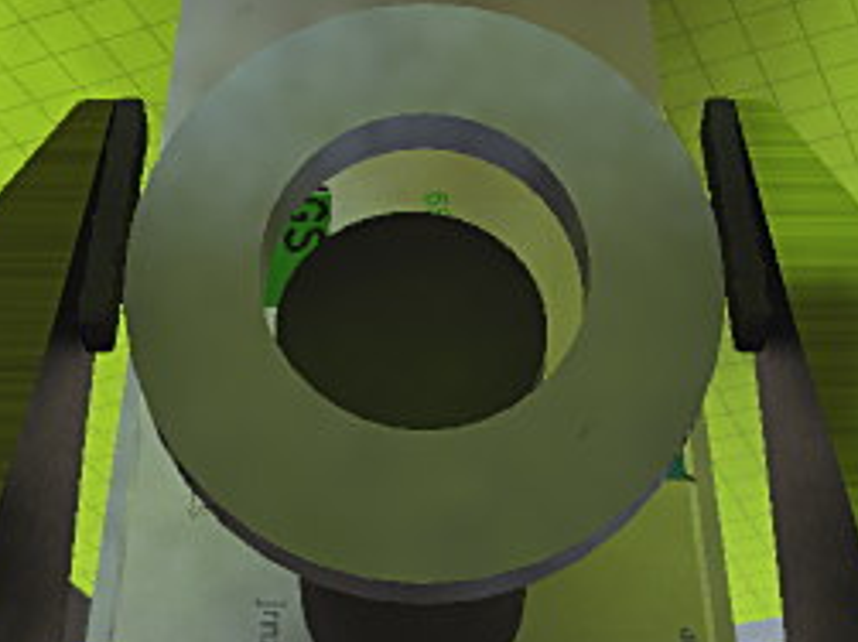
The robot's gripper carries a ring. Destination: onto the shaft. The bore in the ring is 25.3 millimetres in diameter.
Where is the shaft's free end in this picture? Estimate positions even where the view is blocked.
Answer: (410, 323)
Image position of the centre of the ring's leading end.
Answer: (424, 294)
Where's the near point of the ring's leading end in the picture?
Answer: (426, 604)
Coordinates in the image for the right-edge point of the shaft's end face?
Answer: (547, 323)
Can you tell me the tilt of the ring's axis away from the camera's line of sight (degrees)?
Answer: 21
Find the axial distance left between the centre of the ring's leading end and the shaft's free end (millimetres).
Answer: 5.1
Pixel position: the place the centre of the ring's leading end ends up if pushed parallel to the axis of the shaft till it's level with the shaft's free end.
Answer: (424, 330)
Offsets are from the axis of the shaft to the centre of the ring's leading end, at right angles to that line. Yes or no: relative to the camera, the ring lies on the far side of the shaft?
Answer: No
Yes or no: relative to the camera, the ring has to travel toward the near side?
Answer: No
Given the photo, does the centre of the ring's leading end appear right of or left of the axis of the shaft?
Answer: Right
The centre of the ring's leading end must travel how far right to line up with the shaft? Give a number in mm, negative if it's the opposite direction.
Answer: -1.1
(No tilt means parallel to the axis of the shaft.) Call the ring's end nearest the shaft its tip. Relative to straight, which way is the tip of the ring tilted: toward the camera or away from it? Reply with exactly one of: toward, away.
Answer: away
